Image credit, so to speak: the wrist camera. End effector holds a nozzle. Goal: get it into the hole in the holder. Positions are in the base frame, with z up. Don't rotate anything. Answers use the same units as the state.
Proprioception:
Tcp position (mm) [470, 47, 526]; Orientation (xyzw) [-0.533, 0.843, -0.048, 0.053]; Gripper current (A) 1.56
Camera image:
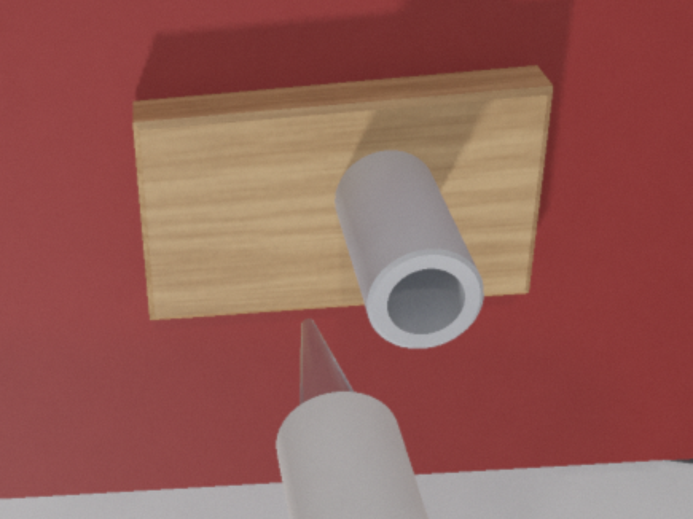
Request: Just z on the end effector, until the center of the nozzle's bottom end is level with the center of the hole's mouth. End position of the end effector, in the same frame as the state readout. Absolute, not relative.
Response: [470, 47, 522]
